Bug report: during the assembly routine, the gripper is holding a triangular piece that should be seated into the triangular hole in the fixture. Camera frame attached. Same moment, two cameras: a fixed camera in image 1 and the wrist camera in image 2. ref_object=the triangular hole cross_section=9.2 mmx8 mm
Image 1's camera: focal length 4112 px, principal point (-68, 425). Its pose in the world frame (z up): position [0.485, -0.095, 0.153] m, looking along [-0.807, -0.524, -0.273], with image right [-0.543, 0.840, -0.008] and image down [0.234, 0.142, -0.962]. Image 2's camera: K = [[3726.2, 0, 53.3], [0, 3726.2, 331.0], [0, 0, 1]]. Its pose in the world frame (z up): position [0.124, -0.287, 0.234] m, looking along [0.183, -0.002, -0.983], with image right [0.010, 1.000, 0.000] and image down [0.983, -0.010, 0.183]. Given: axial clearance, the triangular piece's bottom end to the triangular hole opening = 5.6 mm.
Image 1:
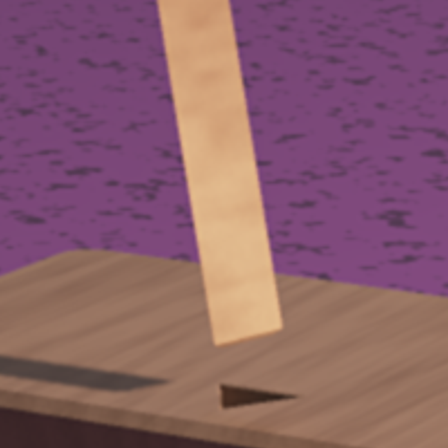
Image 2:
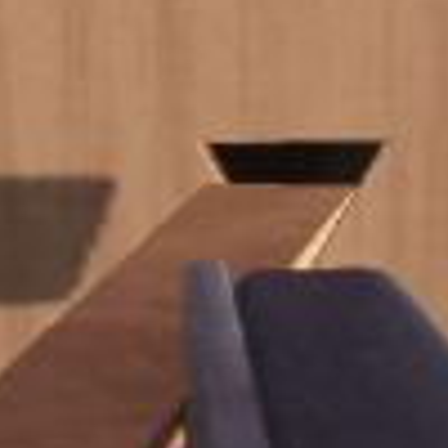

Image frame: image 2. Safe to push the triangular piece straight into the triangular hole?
No. Swing the triangular piece's rear end 11° right, pivoting on its tip. Move the triangular piece 1 mm right and 1 mm up in the image. Then guide it straight in.
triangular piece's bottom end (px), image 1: (237, 340)
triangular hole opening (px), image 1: (248, 396)
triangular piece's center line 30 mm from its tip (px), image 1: (186, 28)
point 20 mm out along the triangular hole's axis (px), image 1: (251, 191)
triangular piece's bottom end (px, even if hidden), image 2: (282, 226)
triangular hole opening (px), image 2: (292, 194)
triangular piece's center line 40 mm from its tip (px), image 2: (140, 387)
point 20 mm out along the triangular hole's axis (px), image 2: (319, 260)
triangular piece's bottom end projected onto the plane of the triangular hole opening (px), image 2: (275, 209)
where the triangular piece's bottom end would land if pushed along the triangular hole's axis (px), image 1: (237, 396)
